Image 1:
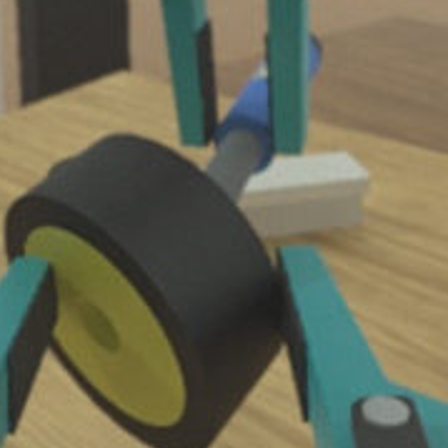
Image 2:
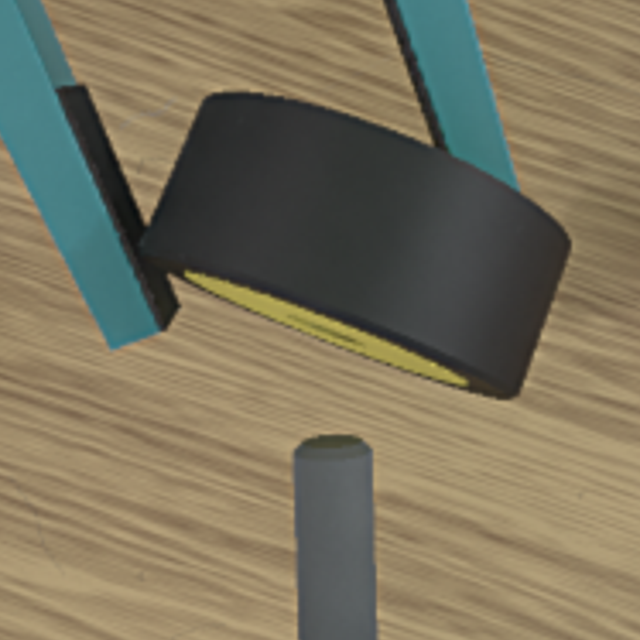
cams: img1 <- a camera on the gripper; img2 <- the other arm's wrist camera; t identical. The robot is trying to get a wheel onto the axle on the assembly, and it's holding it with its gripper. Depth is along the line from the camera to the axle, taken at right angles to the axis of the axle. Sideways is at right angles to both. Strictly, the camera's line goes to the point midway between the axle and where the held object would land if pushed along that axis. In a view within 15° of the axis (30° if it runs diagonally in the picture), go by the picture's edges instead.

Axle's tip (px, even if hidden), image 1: x=200, y=220
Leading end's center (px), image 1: x=176, y=248
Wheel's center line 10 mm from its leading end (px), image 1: x=137, y=286
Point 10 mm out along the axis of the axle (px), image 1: x=183, y=248
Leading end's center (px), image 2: x=326, y=331
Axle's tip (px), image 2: x=332, y=441
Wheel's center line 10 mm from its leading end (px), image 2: x=357, y=253
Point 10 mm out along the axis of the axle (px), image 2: x=329, y=359
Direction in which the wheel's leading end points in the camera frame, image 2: [-0.36, 0.92, -0.17]
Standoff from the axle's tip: 13.8 mm
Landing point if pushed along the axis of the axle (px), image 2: x=330, y=445
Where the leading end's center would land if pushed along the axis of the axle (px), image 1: x=200, y=209

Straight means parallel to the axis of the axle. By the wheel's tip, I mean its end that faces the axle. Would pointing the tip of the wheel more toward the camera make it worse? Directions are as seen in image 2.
Yes

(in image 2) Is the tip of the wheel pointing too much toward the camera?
Yes

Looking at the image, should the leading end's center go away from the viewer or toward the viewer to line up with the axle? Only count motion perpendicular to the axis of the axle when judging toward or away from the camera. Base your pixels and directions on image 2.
Away

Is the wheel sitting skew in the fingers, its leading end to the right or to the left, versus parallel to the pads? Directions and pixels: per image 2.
Left

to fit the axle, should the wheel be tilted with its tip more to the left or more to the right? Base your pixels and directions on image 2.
right

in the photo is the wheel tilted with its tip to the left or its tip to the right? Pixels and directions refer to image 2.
left
